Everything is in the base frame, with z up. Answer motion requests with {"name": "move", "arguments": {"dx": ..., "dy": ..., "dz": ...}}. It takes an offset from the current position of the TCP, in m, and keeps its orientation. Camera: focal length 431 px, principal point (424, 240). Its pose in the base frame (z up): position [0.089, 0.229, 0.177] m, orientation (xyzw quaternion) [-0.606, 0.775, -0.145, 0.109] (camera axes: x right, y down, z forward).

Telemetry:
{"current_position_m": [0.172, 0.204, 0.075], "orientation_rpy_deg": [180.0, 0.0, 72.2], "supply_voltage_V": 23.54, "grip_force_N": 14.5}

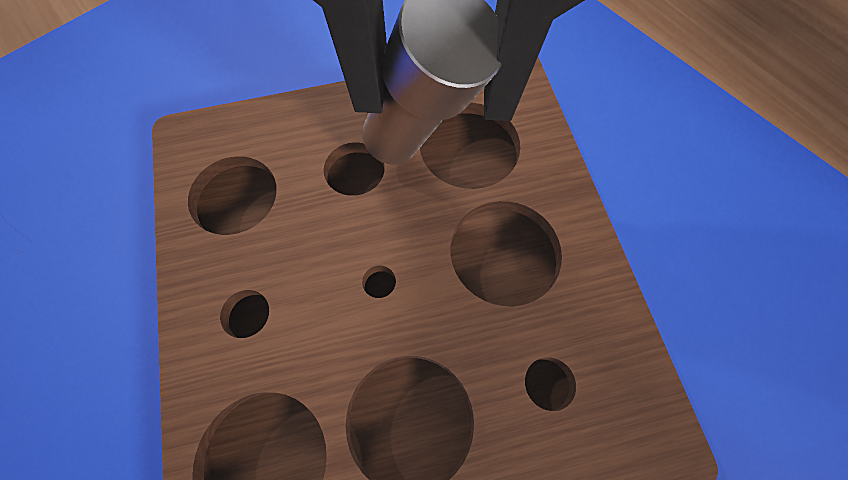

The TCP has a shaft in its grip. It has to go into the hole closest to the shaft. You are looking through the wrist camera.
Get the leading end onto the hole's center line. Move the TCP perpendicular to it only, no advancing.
{"name": "move", "arguments": {"dx": -0.001, "dy": 0.016, "dz": 0.000}}
